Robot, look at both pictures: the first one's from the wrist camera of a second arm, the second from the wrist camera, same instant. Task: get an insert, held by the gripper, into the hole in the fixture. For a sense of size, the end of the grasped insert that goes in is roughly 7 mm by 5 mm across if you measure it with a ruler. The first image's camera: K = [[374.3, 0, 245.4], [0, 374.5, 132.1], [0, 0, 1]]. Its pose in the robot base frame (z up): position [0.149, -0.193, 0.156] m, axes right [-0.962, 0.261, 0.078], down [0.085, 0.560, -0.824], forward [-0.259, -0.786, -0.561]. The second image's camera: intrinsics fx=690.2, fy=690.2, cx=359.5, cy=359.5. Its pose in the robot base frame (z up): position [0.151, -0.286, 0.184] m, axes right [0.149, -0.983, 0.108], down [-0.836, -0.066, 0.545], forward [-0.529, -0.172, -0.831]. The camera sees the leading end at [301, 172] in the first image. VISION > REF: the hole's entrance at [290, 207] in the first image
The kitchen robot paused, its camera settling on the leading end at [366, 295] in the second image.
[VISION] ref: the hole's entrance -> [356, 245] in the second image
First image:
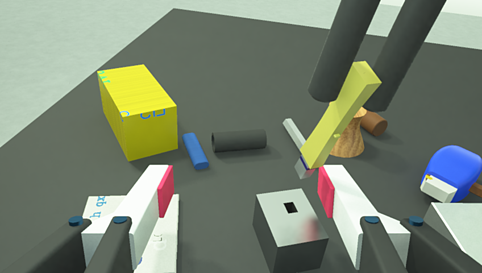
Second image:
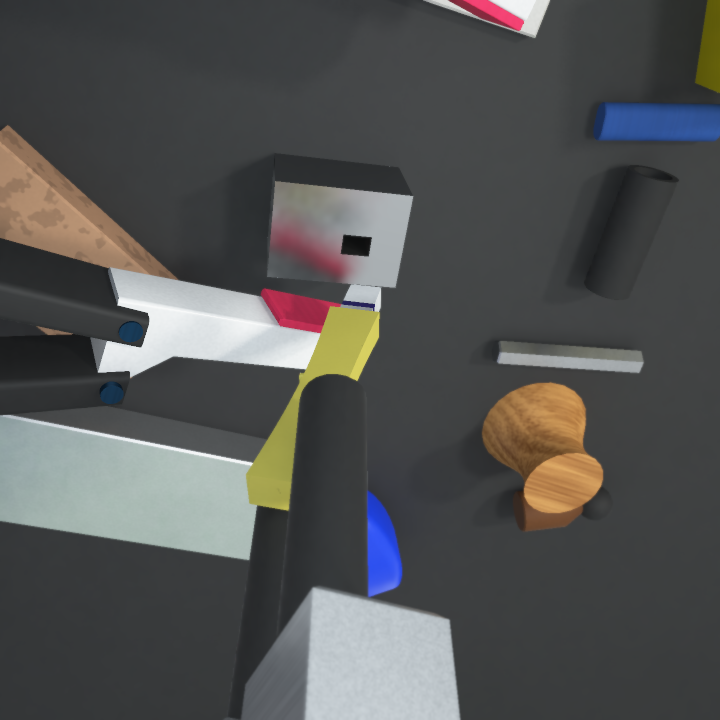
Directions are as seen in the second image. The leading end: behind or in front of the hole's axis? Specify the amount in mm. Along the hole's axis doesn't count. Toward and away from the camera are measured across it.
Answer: behind, 2 mm
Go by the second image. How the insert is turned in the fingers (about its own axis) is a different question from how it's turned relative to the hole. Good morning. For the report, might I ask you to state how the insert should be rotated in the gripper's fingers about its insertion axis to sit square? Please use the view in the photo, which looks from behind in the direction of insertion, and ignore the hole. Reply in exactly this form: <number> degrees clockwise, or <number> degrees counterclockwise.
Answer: 24 degrees clockwise
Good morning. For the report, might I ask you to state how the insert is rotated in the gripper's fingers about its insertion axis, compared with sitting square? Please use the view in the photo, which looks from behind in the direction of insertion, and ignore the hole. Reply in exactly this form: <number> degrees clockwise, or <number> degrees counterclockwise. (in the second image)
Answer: 24 degrees counterclockwise
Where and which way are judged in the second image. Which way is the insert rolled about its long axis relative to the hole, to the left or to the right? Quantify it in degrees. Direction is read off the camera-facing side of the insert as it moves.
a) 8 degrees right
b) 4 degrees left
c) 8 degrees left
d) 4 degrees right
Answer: c
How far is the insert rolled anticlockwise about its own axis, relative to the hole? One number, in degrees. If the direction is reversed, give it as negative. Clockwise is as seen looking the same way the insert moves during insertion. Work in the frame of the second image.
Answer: 8
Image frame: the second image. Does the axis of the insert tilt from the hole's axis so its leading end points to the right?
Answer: yes
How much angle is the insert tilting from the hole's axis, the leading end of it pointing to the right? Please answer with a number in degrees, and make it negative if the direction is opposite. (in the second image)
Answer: 19
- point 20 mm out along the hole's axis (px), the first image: [296, 177]
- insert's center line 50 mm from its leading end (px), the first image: [348, 99]
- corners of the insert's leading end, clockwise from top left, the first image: [294, 166], [303, 165], [309, 177], [300, 179]
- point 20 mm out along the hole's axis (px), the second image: [365, 281]
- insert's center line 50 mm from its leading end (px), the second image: [304, 437]
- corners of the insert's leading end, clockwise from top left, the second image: [351, 283], [381, 287], [381, 306], [351, 302]
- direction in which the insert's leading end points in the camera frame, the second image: [0.22, -0.56, 0.80]
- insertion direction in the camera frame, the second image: [-0.11, -0.55, 0.83]
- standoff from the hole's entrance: 23 mm
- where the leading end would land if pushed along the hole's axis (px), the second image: [356, 253]
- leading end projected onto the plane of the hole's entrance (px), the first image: [294, 206]
